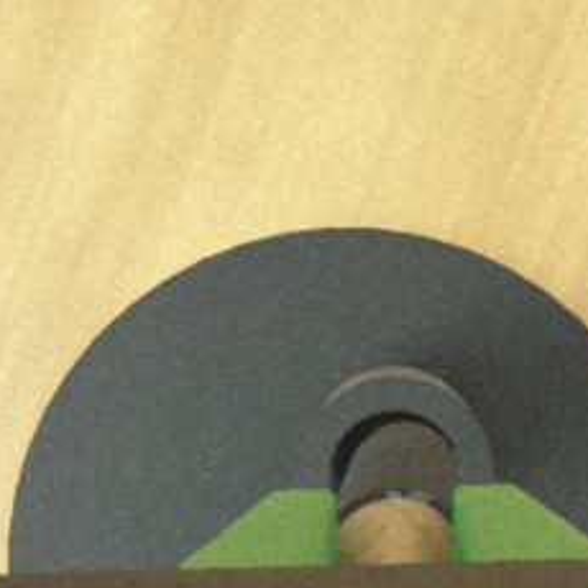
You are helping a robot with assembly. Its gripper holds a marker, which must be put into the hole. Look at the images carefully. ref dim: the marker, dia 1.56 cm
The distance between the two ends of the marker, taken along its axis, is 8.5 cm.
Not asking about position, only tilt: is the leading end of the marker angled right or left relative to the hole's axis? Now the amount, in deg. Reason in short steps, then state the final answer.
Leading end at (404,476)
50 mm back along its center line: (399,538)
If it were straight, that would be at (409,527)
The difference has a component of 10.6 px left
At about 9.28 px/mm, that's 10.6 / 9.28 = 1.1 mm
Its back end leans asin(1.1 / 50) = 1° that way, so its leading end points right
Answer: right, 1°
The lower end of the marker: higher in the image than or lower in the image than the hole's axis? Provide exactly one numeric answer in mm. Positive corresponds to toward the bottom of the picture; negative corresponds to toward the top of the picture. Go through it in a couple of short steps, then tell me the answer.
Leading end at (404,476), hole at (395,477)
Gap along the axis ≈ 30.9 mm
Pushed straight in, it lands at (403,455)
Its miss has a component of 21.9 px toward the top of the picture
Scale that way ≈ 6.09 px/mm
Offset = 21.9 / 6.09 = 3.6 mm
Answer: -3.6
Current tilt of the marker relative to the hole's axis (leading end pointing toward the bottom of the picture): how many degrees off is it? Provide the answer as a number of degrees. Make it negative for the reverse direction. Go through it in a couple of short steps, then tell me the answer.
Leading end at (404,476)
50 mm back along its center line: (399,538)
If it were straight, that would be at (409,527)
The difference has a component of 10.8 px toward the bottom of the picture
At about 9.22 px/mm, that's 10.8 / 9.22 = 1.2 mm
Its back end leans asin(1.2 / 50) = 1° that way, so its leading end points toward the top of the picture
Answer: -1
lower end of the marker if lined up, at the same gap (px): (395,501)
